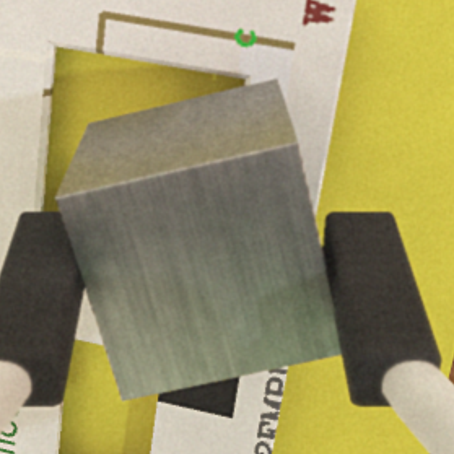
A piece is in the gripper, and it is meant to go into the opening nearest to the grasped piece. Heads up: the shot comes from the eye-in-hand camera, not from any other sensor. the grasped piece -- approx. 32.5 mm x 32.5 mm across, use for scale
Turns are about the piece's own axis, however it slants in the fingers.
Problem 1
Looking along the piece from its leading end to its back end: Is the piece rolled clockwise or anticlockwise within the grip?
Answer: clockwise
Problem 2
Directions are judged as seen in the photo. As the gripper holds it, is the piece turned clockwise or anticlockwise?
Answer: anticlockwise
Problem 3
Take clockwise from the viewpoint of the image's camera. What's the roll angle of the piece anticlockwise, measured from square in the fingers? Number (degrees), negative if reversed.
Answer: 14
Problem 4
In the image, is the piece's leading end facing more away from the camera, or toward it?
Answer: away
